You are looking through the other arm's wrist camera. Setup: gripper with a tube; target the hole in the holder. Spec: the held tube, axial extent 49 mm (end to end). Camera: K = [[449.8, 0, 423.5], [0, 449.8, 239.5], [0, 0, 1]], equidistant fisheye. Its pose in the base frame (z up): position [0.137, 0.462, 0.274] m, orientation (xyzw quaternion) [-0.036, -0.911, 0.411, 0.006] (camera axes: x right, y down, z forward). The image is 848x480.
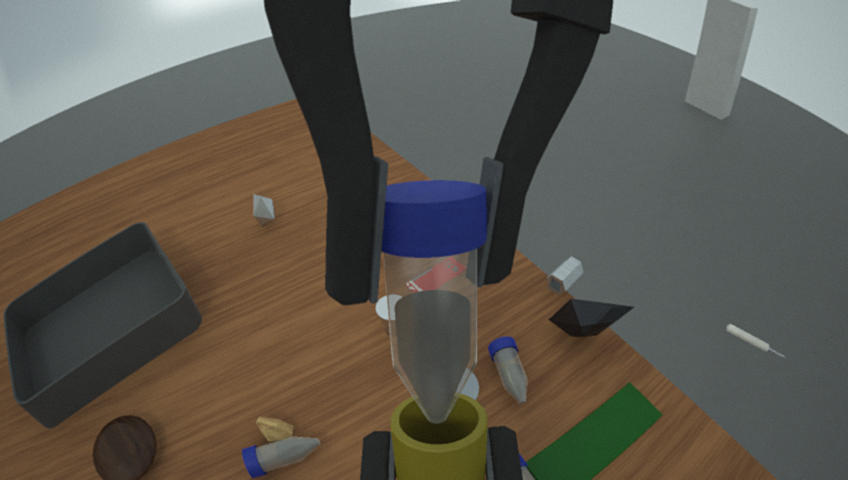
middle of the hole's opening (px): [438, 417]
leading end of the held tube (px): [437, 417]
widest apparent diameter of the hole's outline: 80 px
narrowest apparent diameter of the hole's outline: 50 px
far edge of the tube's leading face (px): [436, 411]
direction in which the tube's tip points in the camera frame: [0.05, 0.95, 0.30]
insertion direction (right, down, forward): [0.05, 0.95, 0.30]
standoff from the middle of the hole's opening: 3.2 mm
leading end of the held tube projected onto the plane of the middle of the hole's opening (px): [437, 428]
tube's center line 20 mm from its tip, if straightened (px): [433, 337]
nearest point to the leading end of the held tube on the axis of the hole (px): [438, 407]
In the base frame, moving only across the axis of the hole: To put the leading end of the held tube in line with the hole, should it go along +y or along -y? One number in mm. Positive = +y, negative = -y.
-3.2
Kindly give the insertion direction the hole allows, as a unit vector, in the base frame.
[0.00, 0.41, -0.91]
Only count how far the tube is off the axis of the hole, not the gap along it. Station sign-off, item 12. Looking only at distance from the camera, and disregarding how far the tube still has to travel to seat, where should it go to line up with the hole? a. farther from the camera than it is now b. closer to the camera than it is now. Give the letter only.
a
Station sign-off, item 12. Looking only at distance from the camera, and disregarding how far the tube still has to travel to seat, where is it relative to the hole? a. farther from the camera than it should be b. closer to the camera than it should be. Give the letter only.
b
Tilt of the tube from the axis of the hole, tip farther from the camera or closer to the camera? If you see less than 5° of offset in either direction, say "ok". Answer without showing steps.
ok
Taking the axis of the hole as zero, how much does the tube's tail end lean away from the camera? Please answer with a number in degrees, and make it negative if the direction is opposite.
0
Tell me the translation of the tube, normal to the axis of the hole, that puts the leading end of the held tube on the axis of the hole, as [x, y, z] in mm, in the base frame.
[-0.6, -3.2, -1.5]
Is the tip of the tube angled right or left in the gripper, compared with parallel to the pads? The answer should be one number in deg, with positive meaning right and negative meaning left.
+6
